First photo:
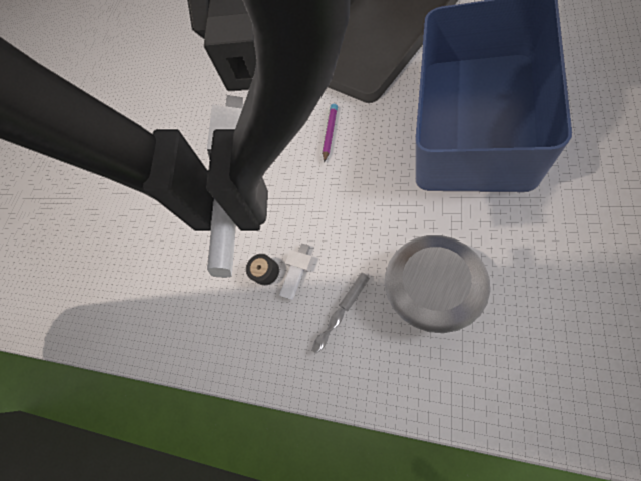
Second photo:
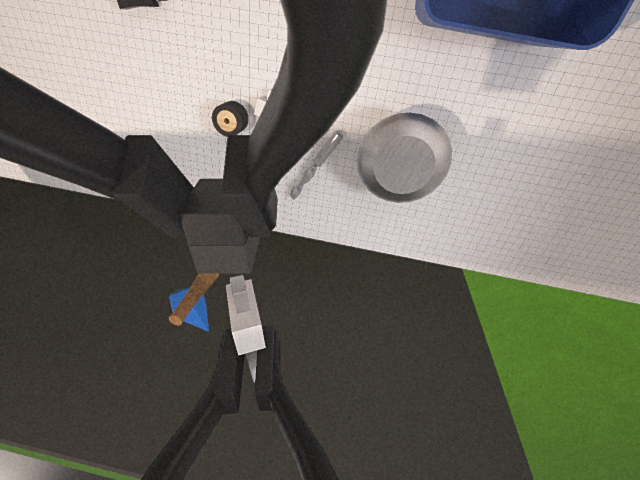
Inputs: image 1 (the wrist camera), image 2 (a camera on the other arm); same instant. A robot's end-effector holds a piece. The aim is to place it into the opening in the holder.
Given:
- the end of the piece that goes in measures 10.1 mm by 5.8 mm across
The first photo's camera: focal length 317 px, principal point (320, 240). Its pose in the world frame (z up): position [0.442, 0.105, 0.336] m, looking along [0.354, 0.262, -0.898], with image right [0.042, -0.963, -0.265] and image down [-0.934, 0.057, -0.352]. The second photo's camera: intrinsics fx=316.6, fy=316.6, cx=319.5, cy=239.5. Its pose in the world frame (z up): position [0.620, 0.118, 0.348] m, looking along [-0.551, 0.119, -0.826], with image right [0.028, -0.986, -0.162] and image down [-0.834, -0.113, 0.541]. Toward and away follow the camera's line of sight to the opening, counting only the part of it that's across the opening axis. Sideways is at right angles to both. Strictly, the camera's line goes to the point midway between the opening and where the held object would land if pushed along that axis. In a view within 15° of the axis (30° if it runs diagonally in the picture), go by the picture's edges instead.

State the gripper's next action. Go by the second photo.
Turn the piece 18 deg counterclockwise, as seen from its rear end. Then slide it straight in.
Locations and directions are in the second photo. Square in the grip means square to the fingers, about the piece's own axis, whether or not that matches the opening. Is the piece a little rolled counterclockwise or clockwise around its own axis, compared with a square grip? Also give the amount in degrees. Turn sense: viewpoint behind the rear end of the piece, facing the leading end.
clockwise, 13 deg
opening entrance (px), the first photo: (239, 69)
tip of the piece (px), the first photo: (235, 105)
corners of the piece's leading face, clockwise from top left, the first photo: (227, 95), (242, 97), (243, 114), (229, 112)
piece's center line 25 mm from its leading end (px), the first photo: (230, 163)
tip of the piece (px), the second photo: (237, 284)
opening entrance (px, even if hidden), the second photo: (231, 252)
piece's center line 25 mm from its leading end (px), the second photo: (246, 321)
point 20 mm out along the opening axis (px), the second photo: (239, 289)
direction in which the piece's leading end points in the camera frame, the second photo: [0.00, -0.79, -0.61]
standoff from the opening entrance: 17.1 mm
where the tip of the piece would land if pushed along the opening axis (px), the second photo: (230, 252)
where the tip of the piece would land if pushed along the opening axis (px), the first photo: (239, 69)
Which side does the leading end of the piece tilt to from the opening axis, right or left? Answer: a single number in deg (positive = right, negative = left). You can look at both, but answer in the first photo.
0
